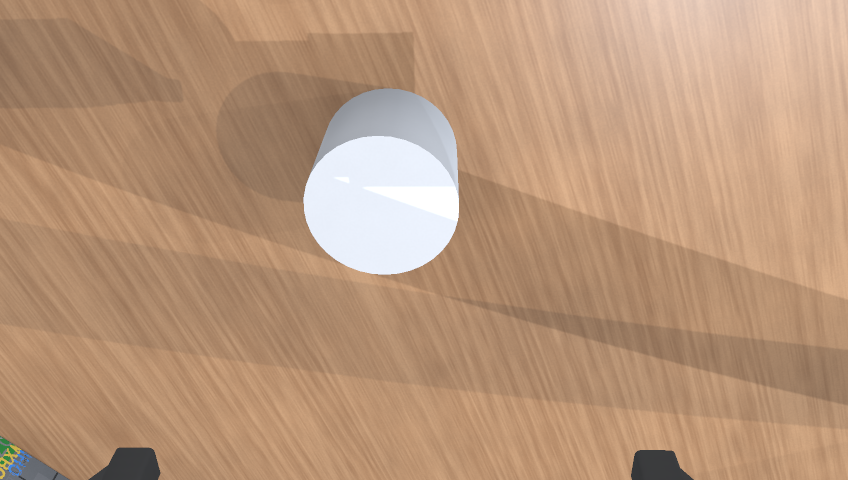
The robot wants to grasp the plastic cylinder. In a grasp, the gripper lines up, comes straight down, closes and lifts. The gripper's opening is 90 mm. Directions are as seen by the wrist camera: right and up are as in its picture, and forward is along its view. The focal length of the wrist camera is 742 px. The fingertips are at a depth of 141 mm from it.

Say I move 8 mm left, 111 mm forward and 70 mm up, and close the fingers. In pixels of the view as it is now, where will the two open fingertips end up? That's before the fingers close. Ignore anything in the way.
(251, 157) and (517, 155)

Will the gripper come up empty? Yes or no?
No
